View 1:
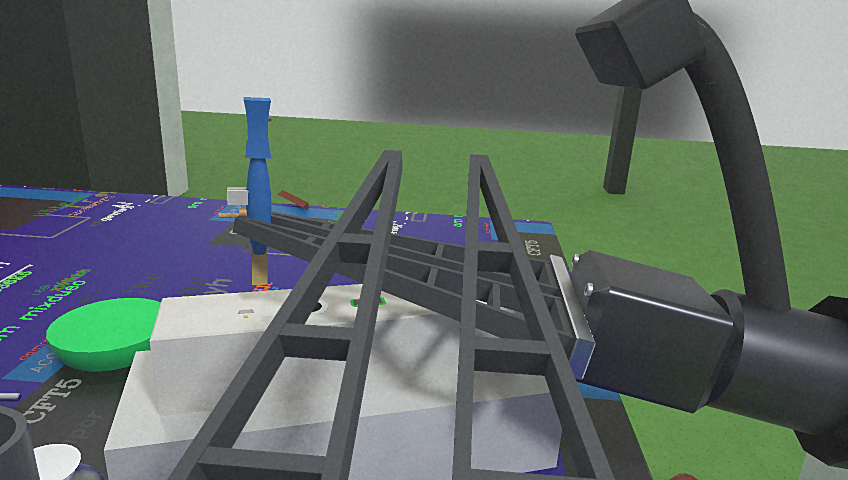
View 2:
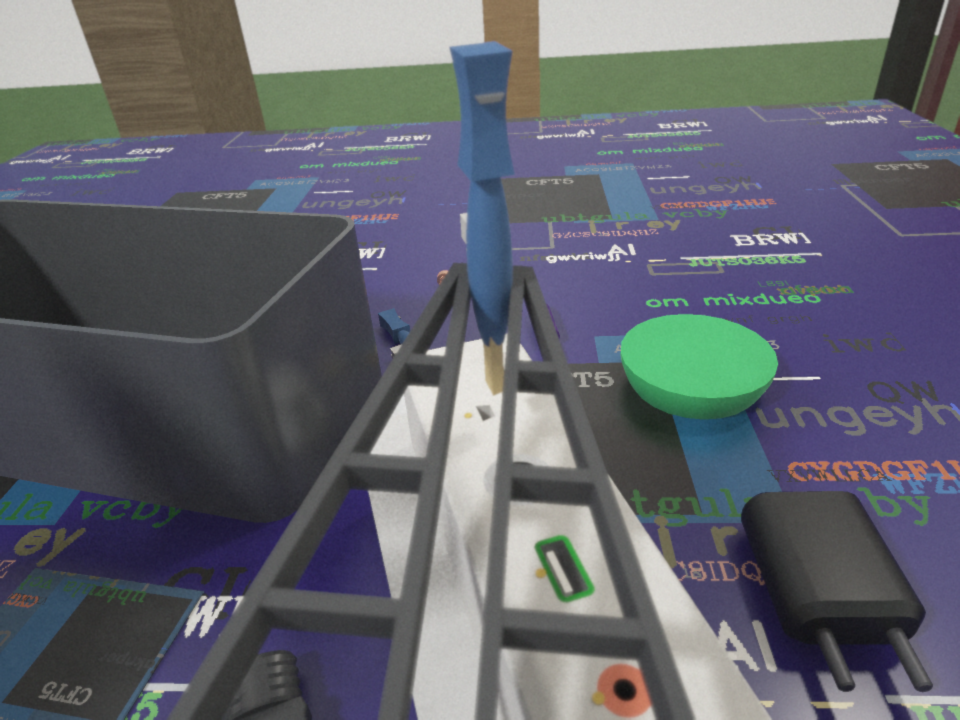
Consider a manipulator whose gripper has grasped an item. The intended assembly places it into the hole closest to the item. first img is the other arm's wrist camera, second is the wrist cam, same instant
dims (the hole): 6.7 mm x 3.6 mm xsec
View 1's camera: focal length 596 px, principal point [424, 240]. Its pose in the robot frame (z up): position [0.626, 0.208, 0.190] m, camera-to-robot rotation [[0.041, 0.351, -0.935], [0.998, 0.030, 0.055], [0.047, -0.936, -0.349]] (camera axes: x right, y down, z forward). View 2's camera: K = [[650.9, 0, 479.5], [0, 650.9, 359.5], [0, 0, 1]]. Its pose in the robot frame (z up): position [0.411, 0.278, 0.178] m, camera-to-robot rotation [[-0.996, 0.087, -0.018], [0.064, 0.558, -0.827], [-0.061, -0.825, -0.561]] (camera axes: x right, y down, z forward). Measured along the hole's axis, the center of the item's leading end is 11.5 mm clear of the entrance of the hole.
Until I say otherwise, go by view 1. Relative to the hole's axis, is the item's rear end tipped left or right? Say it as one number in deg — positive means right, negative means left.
2
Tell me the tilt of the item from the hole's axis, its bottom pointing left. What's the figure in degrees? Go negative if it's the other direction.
2
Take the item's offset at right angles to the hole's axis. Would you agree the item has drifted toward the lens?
No
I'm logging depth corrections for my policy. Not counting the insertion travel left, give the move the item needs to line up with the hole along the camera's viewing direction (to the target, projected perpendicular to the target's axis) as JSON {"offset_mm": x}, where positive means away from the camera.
{"offset_mm": -1.0}
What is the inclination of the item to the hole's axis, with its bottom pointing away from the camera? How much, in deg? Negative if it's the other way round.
0
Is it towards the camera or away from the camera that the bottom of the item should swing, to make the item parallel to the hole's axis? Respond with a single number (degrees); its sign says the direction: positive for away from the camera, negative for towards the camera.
0
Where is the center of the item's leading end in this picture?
[259, 283]
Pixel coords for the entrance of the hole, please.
[245, 311]
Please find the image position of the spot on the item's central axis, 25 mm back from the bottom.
[259, 224]
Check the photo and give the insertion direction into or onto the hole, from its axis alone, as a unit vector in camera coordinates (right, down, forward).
[-0.05, 0.94, 0.35]
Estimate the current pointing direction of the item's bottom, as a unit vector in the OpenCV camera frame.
[-0.08, 0.94, 0.34]
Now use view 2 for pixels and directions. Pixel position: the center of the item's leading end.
[495, 387]
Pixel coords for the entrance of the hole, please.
[485, 412]
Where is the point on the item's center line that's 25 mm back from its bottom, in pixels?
[491, 294]
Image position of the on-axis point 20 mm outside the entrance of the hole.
[481, 345]
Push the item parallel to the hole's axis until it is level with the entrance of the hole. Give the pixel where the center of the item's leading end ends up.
[497, 425]
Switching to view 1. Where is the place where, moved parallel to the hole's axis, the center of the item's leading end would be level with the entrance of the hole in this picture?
[261, 309]
